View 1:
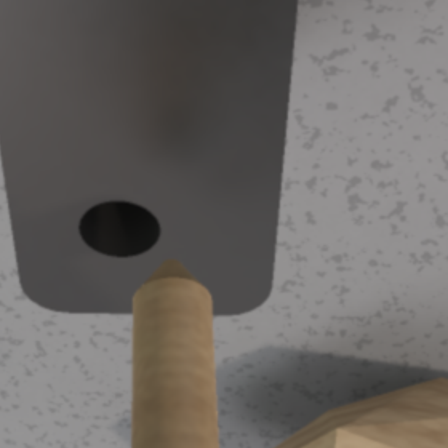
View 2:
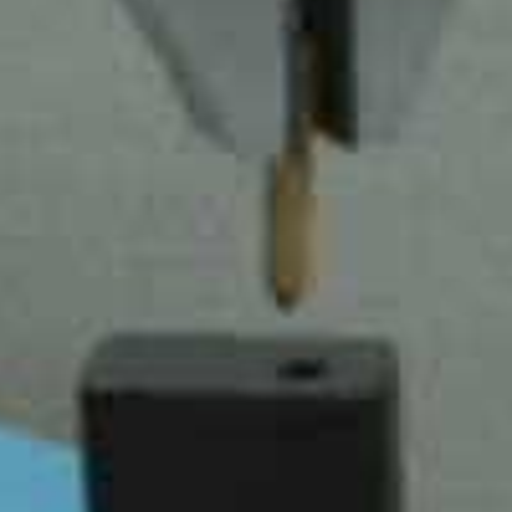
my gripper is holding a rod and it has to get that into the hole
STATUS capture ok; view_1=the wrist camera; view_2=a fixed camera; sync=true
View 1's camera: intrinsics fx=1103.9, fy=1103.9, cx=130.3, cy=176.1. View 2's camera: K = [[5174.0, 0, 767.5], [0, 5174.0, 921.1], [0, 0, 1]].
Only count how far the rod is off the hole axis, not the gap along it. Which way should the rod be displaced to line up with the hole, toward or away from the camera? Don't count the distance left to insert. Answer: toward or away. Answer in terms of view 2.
toward

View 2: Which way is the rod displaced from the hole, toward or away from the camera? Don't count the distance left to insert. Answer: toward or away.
away

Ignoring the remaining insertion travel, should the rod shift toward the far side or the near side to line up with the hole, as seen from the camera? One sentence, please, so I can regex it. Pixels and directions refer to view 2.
It should shift toward the near side.

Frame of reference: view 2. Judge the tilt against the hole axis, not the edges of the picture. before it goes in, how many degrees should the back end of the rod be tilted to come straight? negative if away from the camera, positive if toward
+2°

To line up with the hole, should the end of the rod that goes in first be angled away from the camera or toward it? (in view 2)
away

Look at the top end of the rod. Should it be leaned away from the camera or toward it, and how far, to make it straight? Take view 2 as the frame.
Toward the camera, 2 degrees

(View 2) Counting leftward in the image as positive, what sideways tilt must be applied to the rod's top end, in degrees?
4°

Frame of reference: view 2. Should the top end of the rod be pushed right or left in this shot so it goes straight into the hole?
Left.

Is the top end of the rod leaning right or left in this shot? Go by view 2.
Right.

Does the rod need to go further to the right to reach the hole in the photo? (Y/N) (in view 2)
Y

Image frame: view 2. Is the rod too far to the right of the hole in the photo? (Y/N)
N
